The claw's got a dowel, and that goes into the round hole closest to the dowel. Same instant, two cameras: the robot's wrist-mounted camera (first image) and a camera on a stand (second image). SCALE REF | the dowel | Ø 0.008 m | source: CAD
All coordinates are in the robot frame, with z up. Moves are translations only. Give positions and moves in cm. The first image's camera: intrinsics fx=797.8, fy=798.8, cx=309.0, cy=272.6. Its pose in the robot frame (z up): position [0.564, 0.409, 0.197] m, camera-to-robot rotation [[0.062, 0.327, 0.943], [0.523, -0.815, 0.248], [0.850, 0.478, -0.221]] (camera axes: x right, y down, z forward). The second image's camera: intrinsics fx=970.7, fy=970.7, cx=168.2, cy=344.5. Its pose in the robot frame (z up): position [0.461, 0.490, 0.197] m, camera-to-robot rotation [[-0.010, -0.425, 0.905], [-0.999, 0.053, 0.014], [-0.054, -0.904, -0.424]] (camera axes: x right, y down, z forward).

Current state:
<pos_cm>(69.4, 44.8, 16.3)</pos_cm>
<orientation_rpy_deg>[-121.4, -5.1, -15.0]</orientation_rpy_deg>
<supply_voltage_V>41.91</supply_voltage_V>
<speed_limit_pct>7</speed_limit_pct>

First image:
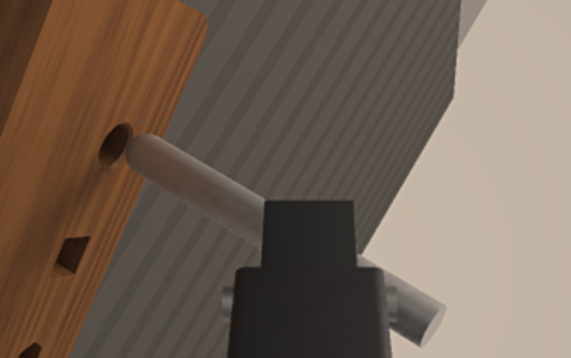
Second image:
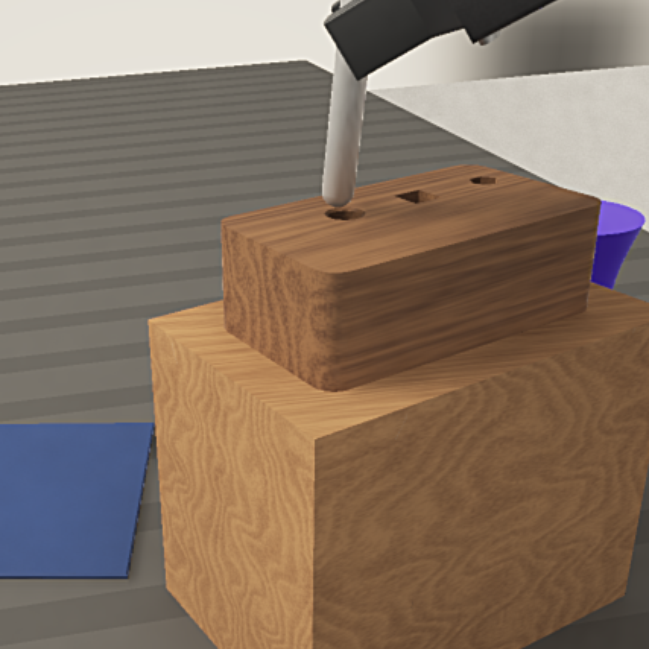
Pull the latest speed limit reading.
7%
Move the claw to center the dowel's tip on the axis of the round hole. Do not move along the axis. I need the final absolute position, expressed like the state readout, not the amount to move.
(69.3, 44.6, 16.3)
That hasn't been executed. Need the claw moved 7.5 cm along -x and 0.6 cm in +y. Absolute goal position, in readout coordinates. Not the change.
(61.9, 45.4, 16.3)
